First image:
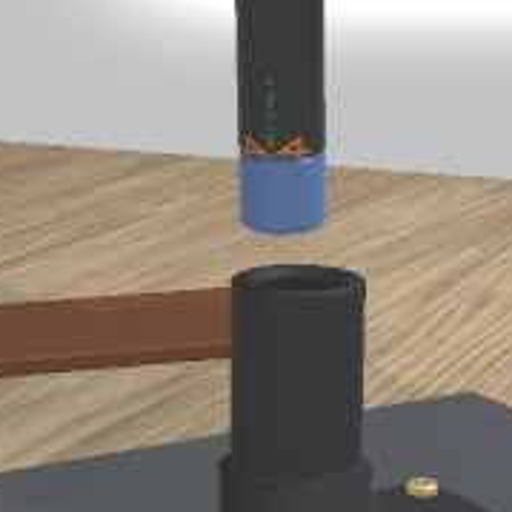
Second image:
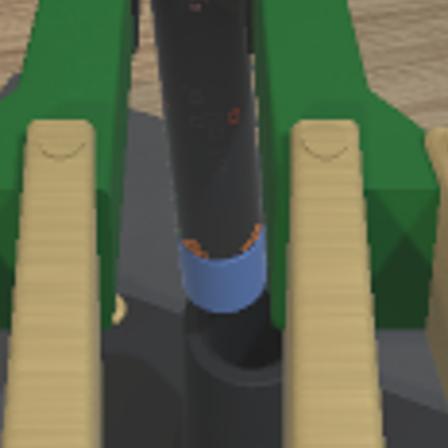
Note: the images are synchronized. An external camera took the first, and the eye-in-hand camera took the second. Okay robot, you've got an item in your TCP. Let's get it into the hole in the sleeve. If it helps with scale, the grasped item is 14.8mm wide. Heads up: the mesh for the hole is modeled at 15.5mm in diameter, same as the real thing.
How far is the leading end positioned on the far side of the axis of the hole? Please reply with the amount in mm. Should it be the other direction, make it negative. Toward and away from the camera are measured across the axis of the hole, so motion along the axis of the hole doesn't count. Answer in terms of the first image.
-3.6

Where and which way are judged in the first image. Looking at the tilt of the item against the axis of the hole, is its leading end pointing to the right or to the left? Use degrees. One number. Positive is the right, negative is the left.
1

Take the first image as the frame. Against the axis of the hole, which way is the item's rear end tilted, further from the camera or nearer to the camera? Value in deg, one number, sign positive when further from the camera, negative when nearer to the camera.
-4

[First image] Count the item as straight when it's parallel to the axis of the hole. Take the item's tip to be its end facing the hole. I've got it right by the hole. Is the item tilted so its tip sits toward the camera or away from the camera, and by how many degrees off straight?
Tip away from the camera, 4°
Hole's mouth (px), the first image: [298, 278]
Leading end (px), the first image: [282, 224]
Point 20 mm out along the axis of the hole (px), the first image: [299, 166]
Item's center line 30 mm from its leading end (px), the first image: [280, 52]
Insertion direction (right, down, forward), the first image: [0.02, 0.97, 0.23]
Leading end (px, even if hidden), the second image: [224, 277]
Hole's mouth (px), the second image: [249, 320]
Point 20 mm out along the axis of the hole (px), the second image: [251, 237]
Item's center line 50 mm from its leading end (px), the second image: [203, 53]
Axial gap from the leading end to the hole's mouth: 10.4 mm
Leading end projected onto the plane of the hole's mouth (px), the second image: [223, 319]
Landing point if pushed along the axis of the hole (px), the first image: [282, 282]
